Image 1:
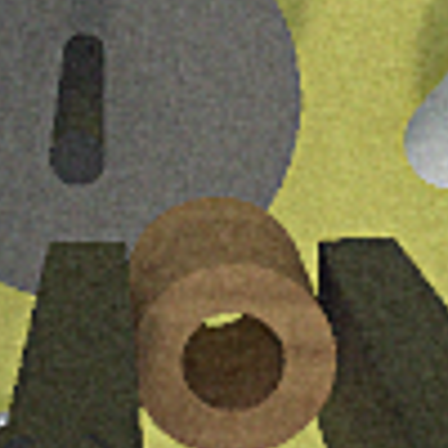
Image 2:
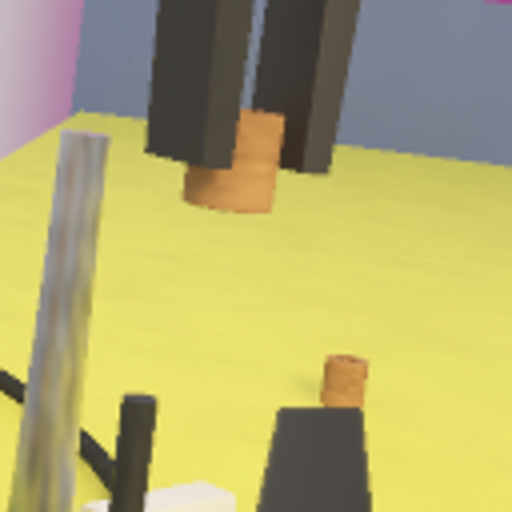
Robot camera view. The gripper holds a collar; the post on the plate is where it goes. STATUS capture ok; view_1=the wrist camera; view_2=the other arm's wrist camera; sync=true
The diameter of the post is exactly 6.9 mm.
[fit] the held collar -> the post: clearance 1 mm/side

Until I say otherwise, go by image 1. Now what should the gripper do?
Move the collar 13.6 mm to the left and 2.2 mm nearer to the camera. Then guide it straight on.
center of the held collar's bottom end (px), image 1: (214, 281)
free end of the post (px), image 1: (77, 159)
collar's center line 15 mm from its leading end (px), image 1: (229, 346)
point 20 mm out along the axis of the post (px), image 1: (74, 213)
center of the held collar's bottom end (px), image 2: (226, 206)
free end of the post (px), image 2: (140, 398)
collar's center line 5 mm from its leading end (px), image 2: (230, 180)
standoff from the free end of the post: 36.2 mm
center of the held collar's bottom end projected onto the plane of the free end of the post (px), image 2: (202, 395)
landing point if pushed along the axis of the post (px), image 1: (192, 169)
